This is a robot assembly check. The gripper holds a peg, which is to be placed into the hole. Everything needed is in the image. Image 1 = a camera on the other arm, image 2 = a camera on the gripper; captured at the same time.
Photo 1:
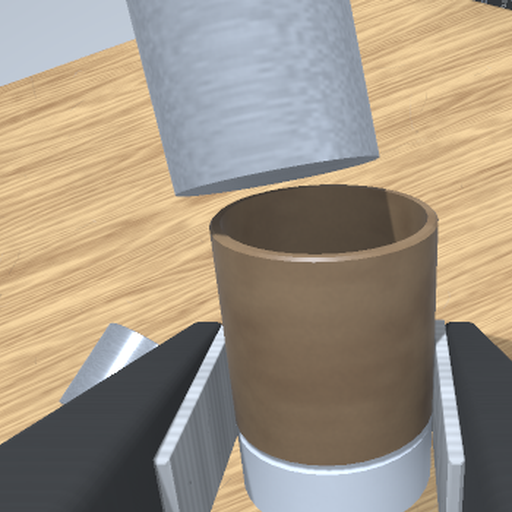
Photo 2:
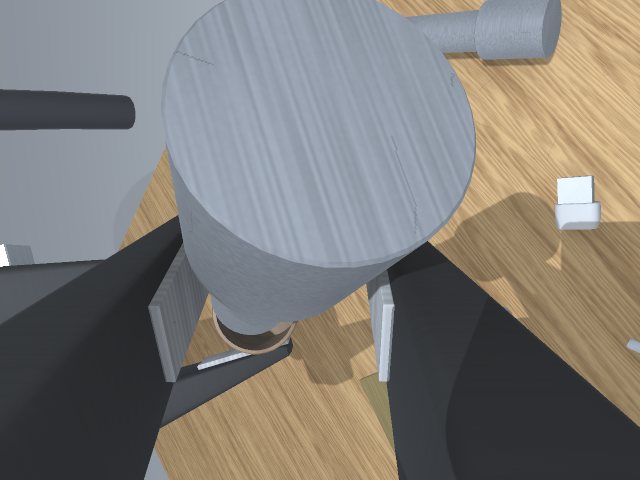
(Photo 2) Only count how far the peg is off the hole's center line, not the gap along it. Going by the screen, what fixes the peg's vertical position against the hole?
Bring it lower
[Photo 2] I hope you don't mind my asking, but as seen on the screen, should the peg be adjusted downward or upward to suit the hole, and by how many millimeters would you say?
Downward, 6 mm
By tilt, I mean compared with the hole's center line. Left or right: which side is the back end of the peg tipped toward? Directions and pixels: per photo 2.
Right
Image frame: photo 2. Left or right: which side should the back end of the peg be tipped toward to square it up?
Left
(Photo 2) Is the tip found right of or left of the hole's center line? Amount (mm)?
0 mm
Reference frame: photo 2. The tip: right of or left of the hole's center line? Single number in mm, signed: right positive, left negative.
0
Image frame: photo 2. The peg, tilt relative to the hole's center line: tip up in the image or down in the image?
down
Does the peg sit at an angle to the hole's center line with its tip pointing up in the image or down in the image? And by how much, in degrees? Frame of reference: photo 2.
down, 15.4 deg
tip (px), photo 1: (279, 176)
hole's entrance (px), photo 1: (325, 215)
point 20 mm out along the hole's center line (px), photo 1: (316, 58)
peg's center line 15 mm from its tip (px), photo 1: (253, 60)
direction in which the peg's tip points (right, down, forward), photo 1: [0.19, 0.96, 0.20]
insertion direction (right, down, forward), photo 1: [0.00, 0.87, 0.49]
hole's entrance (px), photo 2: (254, 310)
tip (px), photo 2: (251, 294)
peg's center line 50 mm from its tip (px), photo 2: (267, 256)
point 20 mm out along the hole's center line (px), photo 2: (245, 318)
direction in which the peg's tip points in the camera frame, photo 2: [-0.22, 0.30, 0.93]
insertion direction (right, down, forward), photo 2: [0.02, 0.03, 1.00]
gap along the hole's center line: 5 mm
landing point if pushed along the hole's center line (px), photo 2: (253, 293)
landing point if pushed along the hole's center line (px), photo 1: (282, 212)
